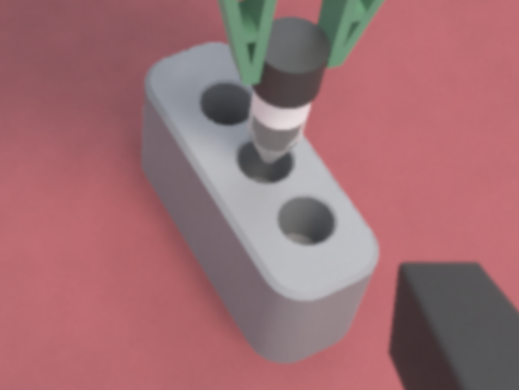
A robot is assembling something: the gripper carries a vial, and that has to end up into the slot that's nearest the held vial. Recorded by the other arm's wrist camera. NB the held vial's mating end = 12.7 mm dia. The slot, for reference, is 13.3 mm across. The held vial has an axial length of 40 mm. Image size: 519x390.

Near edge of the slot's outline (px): (260, 181)
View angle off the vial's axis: 36°
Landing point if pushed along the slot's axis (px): (268, 161)
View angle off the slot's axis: 36°
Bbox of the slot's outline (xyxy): [238, 136, 293, 181]
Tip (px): (268, 157)
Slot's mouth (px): (265, 158)
